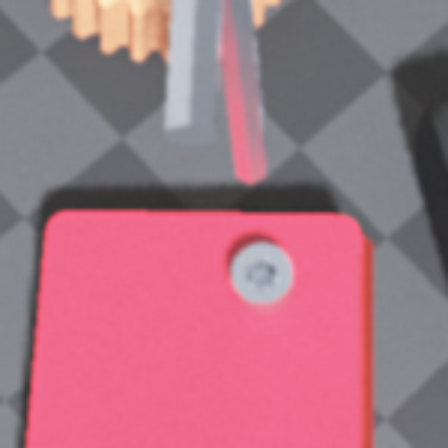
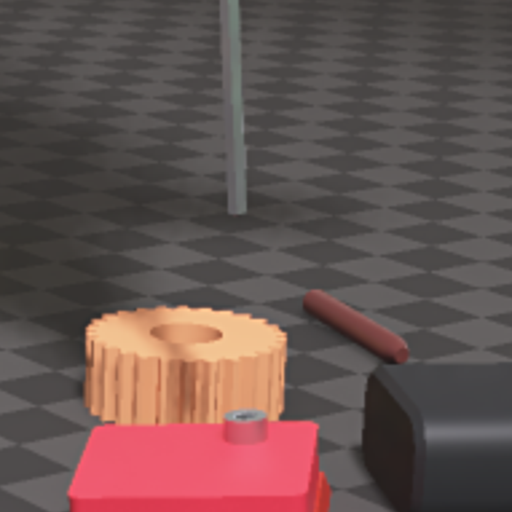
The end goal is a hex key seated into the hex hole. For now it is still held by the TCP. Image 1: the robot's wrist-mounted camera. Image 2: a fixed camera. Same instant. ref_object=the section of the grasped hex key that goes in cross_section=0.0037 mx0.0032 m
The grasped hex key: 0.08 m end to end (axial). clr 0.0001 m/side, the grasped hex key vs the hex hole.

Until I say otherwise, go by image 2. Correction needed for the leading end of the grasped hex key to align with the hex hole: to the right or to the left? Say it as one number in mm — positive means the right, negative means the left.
-0.1
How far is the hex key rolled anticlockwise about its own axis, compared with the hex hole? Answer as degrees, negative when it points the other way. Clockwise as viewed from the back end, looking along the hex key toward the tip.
0
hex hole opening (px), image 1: [262, 273]
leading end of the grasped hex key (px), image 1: [251, 168]
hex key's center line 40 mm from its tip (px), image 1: [234, 8]
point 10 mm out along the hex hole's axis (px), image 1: [259, 248]
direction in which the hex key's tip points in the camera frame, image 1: [0.02, 0.46, 0.89]
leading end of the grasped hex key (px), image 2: [237, 213]
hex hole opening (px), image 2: [245, 415]
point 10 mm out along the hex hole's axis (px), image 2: [243, 362]
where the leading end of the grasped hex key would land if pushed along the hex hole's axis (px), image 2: [245, 415]
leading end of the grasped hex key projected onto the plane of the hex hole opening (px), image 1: [262, 273]
